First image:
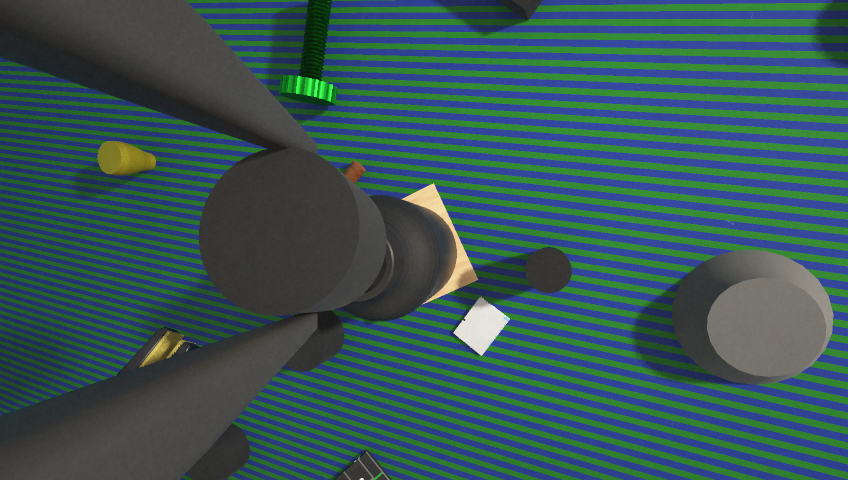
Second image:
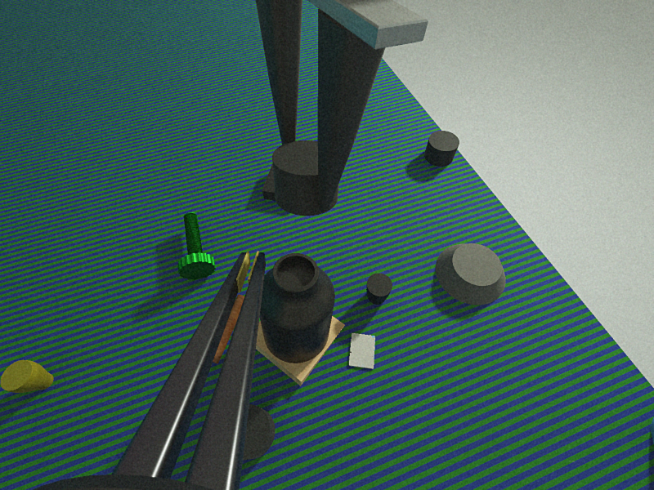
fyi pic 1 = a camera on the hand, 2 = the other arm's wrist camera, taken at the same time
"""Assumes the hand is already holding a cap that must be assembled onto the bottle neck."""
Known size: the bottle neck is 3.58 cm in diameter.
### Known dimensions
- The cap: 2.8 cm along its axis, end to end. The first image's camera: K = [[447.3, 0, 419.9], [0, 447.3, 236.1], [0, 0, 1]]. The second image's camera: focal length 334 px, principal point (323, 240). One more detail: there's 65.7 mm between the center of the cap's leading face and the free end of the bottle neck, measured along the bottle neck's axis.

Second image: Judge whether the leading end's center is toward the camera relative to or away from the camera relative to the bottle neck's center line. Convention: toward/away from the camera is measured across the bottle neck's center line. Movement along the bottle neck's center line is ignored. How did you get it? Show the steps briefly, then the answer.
The second image: leading end at (306, 196), bottle neck at (295, 271)
The first image: leading end at (321, 243), bottle neck at (354, 261)
Let g be the gap along the axis, d the offset away from the second image's camera, and s the offset to the right in the second image
s ≈ 7.3 mm
In the second image it looks 47.6 mm out along the axis: 0.55 g + 0.84 d - 0.02 s = 47.6
In the first image it looks 8.9 mm out along the axis: 0.34 g - 0.55 d - 0.76 s = 8.9
Solving: g = 65.3 mm, d = 14.1 mm
So: Away
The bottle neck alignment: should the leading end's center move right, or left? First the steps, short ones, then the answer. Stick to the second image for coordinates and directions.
Leading end at (306, 196), bottle neck at (295, 271)
Gap along the axis ≈ 65.7 mm
Pushed straight on, it lands at (305, 256)
Its miss has a component of 9.3 px right
Scale that way ≈ 1.28 px/mm
Offset = 9.3 / 1.28 = 7.3 mm
So: Left
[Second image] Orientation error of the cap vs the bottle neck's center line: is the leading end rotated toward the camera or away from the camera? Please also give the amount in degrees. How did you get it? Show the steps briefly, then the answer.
If it were straight, the cap would be seen about 46° from end-on
It's seen about 54° from end-on
Its back end leans 54 - 46 = 8° away from the camera, so its leading end points toward the camera
So: 8 degrees toward
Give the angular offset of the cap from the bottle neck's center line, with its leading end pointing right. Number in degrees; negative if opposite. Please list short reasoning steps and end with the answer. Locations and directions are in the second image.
Leading end at (306, 196)
20 mm back along its center line: (306, 169)
If it were straight, that would be at (307, 171)
The difference has a component of 0.5 px left
At about 1.68 px/mm, that's 0.5 / 1.68 = 0.3 mm
Its back end leans asin(0.3 / 20) = 1° that way, so its leading end points right
So: +1
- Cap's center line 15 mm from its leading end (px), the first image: (300, 236)
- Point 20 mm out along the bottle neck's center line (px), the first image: (338, 264)
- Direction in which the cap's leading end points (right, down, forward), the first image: [0.15, 0.13, 0.98]
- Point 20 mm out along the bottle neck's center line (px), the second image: (295, 255)
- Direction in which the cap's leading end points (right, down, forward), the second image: [-0.04, 0.72, 0.69]
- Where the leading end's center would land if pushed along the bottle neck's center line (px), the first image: (382, 241)
